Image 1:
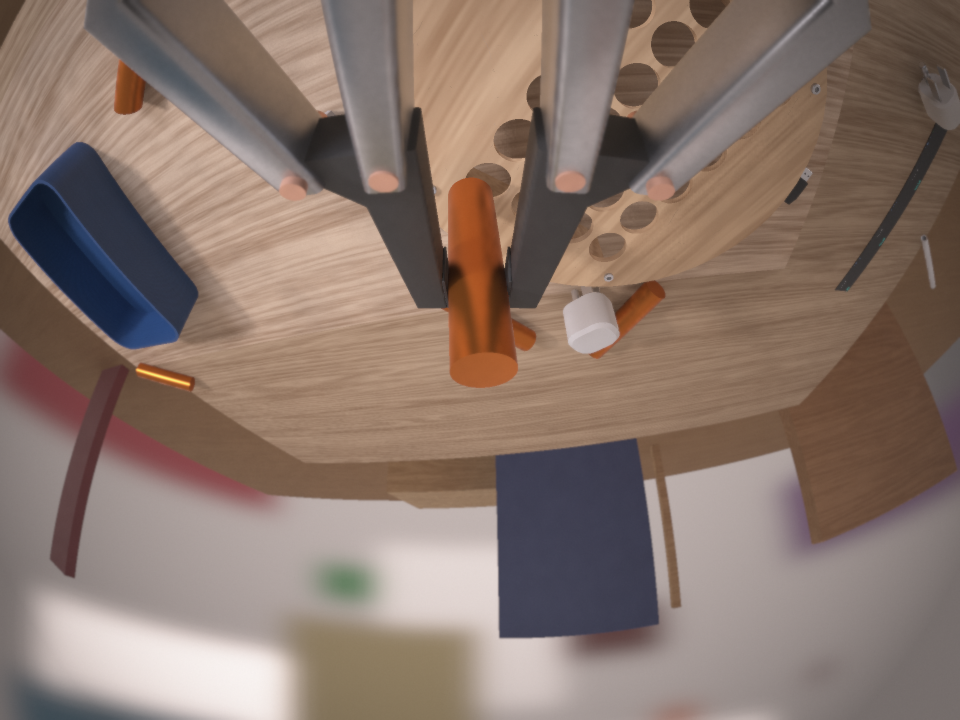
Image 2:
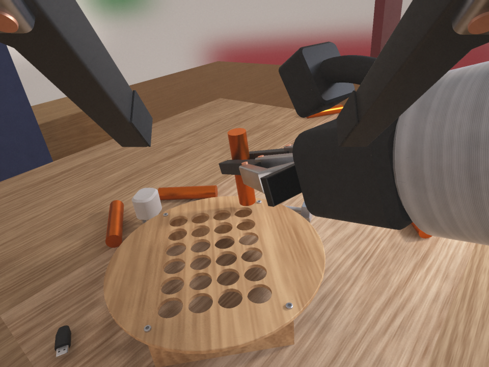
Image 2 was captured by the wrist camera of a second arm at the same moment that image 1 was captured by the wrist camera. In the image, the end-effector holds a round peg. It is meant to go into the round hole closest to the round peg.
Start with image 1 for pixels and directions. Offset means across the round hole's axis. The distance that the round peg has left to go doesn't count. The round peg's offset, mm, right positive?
-6.6 mm
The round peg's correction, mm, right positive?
6.6 mm
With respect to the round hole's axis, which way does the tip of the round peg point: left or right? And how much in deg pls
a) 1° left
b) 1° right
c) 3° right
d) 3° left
d
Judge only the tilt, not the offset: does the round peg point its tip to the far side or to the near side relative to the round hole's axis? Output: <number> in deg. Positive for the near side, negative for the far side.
0
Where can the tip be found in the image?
(470, 196)
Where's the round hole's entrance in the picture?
(488, 182)
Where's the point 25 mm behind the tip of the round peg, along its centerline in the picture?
(473, 240)
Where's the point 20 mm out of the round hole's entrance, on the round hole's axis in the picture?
(489, 212)
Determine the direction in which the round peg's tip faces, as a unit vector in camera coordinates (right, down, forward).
[-0.06, -0.83, 0.56]
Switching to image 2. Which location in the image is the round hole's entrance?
(243, 212)
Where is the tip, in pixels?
(247, 201)
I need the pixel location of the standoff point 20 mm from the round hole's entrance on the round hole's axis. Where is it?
(241, 194)
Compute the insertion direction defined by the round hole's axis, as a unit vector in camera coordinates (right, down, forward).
[0.08, 0.87, 0.49]
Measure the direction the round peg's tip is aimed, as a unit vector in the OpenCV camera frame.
[0.13, 0.85, 0.51]
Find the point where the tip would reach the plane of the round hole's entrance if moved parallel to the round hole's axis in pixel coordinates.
(248, 209)
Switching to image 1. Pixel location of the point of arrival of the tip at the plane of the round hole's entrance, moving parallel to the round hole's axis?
(470, 183)
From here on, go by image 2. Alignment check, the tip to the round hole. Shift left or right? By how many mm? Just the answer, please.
left, 5.4 mm
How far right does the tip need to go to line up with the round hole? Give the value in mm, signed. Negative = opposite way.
-5.4
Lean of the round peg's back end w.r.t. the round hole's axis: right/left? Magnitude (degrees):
left, 3°
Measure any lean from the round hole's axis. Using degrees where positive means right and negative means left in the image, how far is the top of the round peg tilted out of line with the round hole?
-3°
